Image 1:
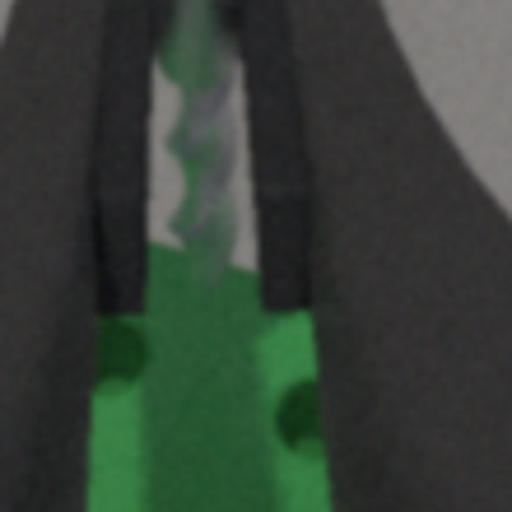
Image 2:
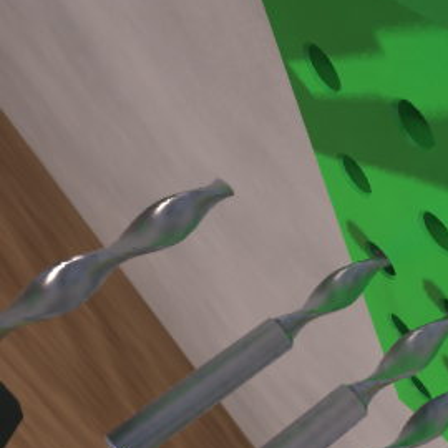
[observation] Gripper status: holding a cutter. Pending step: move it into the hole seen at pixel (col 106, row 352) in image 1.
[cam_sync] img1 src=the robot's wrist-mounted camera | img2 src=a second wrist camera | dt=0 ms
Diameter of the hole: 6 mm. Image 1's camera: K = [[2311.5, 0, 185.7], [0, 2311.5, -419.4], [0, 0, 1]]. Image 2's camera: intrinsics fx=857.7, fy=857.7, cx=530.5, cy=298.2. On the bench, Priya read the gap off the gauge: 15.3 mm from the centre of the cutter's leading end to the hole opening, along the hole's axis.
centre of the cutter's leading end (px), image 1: [202, 258]
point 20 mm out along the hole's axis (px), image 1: [94, 248]
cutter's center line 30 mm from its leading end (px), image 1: [197, 67]
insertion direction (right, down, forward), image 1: [0.02, 0.62, 0.78]
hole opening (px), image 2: [354, 175]
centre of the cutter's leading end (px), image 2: [224, 187]
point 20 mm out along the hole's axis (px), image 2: [225, 260]
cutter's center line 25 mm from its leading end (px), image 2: [28, 308]
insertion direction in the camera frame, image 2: [0.70, -0.58, 0.42]
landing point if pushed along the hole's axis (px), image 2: [325, 124]
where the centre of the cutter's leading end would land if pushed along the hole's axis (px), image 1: [204, 336]

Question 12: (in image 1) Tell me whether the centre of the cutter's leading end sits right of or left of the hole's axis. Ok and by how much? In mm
right, 7.6 mm

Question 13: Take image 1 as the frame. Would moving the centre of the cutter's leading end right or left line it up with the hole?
left

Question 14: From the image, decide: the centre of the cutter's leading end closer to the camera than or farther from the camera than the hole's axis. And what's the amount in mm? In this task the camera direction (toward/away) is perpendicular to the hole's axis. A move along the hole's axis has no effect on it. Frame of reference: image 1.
farther, 0.6 mm

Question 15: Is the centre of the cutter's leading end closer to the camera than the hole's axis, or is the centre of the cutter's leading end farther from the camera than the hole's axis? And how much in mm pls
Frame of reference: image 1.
farther, 0.6 mm

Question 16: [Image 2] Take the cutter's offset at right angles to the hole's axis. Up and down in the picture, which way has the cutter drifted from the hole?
Up

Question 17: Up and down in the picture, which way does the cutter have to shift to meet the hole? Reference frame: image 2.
Down

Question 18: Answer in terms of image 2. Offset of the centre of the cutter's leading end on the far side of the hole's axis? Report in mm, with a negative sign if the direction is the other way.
-1.9
